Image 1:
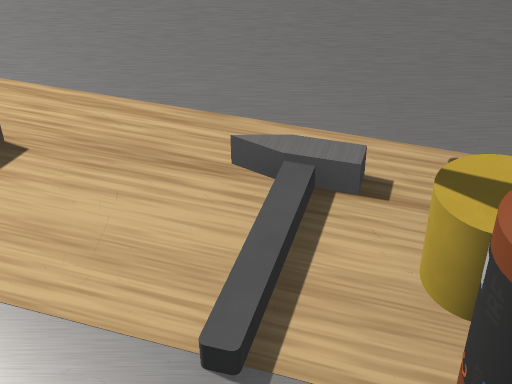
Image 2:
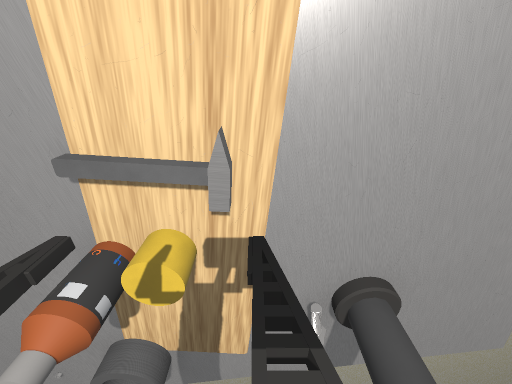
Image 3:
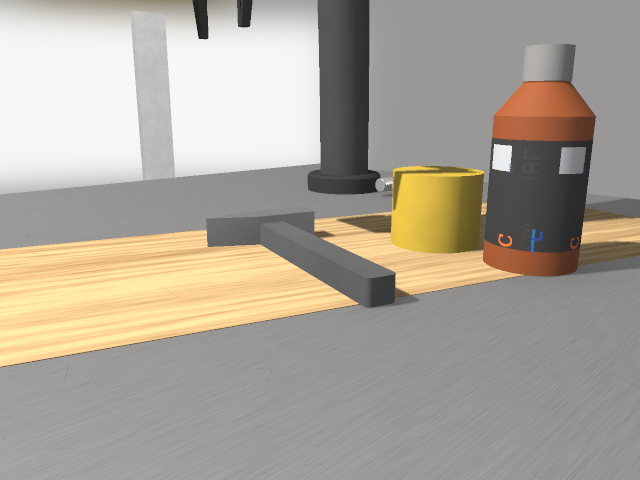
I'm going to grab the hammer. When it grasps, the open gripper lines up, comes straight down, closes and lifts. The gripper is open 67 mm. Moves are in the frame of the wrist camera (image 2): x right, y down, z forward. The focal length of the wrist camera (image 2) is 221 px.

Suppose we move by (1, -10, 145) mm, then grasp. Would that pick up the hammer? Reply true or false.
true

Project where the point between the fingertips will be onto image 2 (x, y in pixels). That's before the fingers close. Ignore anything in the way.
(222, 200)

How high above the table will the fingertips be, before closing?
14 mm

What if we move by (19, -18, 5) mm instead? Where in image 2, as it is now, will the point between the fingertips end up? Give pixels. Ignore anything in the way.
(213, 195)

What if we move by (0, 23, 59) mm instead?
(200, 256)
